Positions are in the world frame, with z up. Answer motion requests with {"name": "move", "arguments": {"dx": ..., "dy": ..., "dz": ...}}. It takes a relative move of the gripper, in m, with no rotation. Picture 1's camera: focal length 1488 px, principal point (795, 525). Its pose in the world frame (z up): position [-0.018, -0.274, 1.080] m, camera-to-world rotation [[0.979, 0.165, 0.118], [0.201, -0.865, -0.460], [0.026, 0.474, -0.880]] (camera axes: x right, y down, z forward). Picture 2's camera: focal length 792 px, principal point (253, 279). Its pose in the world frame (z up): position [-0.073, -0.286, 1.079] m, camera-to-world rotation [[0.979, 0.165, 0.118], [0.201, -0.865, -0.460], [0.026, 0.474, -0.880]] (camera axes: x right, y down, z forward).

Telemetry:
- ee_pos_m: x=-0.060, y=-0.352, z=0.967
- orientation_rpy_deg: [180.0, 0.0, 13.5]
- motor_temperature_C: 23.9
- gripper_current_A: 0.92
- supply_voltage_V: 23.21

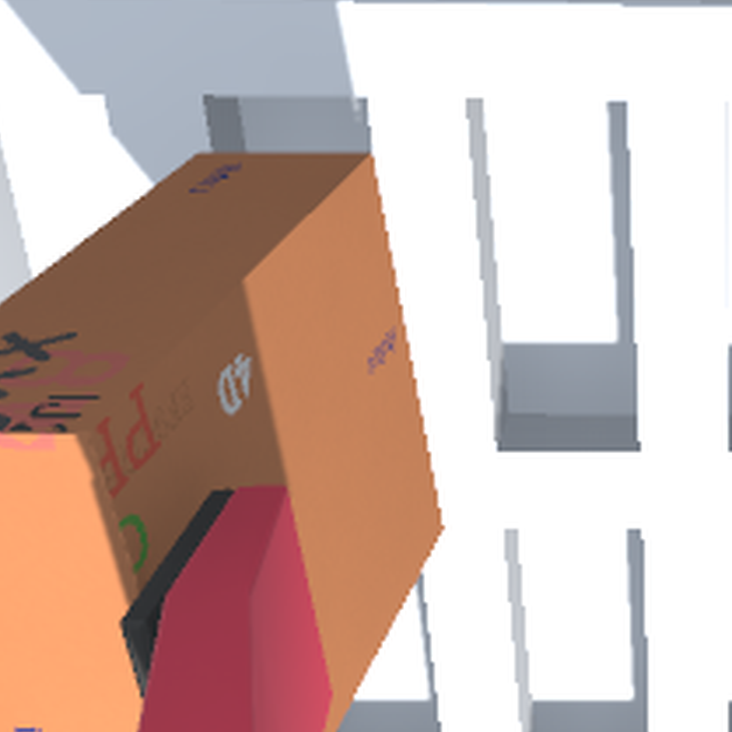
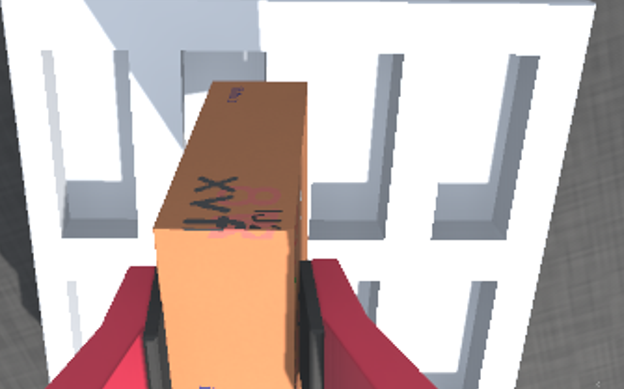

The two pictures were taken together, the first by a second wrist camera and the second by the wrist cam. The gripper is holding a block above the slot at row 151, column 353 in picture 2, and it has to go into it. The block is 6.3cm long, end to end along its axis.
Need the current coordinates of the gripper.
x=-0.060, y=-0.352, z=0.967
